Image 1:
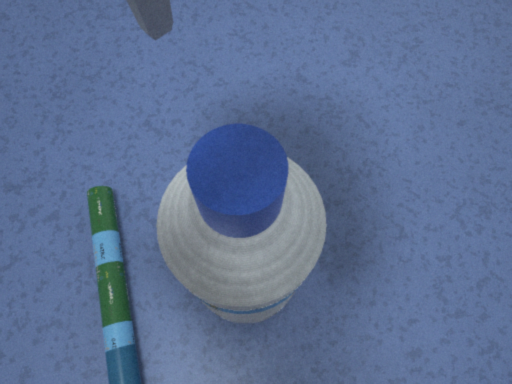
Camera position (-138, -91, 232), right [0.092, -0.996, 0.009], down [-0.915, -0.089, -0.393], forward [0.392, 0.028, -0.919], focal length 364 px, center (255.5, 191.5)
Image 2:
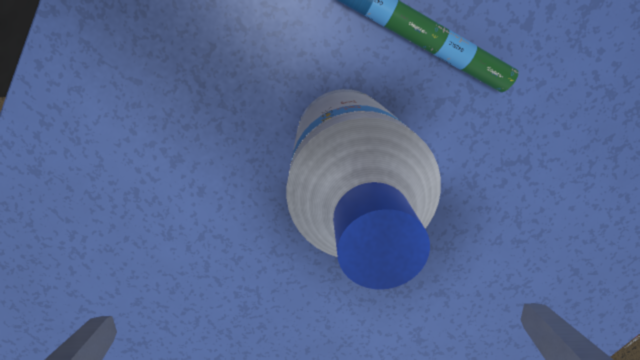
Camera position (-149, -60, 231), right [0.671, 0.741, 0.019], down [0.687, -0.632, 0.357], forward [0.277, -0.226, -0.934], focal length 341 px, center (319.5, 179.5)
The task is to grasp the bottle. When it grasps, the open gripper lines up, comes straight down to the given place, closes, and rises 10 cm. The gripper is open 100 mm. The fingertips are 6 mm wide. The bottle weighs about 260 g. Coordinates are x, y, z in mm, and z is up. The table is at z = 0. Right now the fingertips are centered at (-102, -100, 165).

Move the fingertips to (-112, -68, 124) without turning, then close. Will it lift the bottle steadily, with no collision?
No
